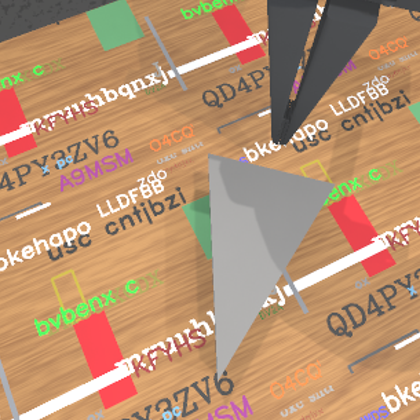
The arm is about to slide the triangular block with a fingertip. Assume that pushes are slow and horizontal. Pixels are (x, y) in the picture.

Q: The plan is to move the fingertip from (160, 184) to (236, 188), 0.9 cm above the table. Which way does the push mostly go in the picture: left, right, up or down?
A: right

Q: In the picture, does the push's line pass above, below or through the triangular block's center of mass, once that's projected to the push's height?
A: Above it

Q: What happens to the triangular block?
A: It slides, and turns clockwise by about 20° (seen from above).
